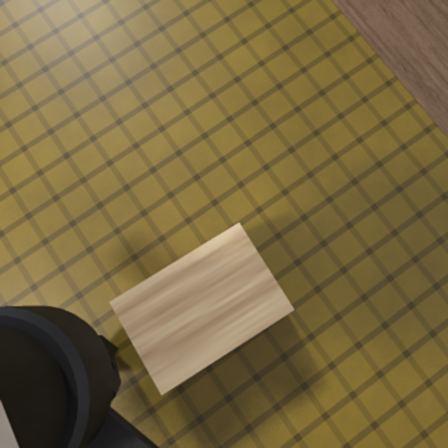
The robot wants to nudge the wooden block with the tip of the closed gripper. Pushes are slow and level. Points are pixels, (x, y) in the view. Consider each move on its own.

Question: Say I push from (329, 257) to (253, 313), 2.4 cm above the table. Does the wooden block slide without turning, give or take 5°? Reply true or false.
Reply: false

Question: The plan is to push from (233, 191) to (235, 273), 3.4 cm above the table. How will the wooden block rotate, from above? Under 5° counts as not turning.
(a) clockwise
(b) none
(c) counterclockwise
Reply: a

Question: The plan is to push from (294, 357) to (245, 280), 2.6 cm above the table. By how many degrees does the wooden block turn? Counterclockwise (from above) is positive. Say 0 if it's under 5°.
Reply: 37

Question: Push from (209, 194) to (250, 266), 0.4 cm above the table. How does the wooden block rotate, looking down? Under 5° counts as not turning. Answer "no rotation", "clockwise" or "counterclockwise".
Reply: clockwise

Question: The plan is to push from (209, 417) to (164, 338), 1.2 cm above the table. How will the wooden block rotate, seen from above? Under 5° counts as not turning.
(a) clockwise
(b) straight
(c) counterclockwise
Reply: a

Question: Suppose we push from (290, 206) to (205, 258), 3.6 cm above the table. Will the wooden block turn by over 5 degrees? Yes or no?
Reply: Yes

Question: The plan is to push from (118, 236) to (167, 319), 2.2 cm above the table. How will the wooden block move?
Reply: It slides, and turns counterclockwise by about 35° (seen from above).

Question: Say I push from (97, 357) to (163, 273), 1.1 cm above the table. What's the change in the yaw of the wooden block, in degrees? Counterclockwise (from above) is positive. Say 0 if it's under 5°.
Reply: -32

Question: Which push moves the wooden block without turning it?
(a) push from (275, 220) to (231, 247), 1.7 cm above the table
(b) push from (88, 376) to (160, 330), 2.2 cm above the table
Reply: (b)
